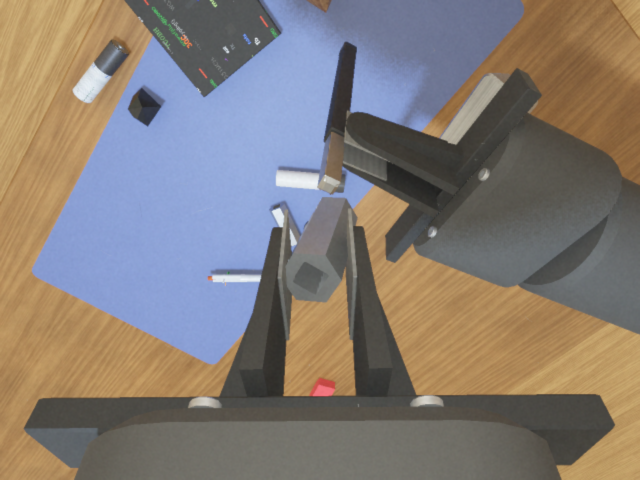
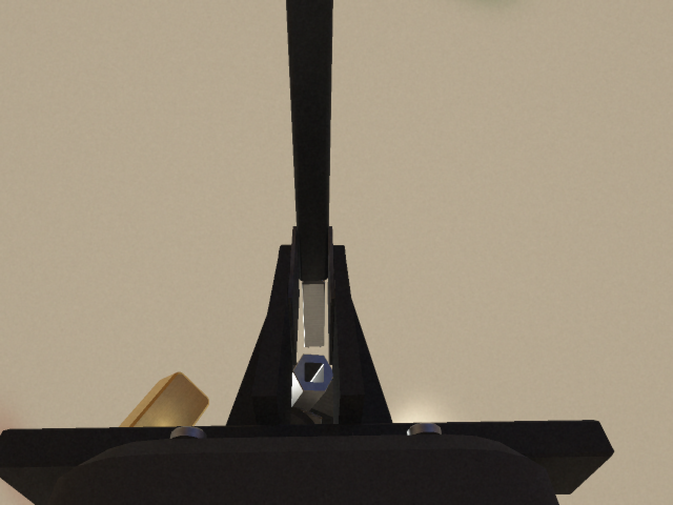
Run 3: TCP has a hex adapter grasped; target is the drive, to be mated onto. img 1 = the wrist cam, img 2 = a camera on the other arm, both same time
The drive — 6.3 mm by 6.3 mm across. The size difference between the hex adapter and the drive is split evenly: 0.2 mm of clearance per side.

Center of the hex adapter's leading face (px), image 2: (314, 372)
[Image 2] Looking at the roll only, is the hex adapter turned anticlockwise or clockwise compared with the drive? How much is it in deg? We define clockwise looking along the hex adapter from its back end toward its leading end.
0.1 degrees clockwise
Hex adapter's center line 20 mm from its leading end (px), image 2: (301, 390)
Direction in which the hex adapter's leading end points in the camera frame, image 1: [0.18, -0.43, 0.88]
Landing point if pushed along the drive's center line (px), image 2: (313, 349)
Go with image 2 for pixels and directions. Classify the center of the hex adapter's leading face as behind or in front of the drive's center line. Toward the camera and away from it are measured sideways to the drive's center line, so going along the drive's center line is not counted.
In front
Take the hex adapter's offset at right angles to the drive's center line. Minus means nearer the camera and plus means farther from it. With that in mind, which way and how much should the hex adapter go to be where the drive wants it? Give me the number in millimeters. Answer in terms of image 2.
+3.3 mm
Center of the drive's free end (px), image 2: (314, 341)
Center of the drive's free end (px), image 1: (328, 187)
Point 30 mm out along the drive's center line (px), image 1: (319, 250)
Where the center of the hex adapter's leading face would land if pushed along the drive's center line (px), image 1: (337, 191)
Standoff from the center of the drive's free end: 13.1 mm
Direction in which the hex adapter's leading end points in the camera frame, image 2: [0.28, -0.56, -0.78]
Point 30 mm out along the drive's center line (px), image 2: (314, 389)
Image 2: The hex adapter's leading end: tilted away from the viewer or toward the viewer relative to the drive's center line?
Toward
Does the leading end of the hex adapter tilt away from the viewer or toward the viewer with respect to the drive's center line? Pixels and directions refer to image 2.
Toward
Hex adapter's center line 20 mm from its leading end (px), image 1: (323, 243)
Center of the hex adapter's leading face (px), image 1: (334, 216)
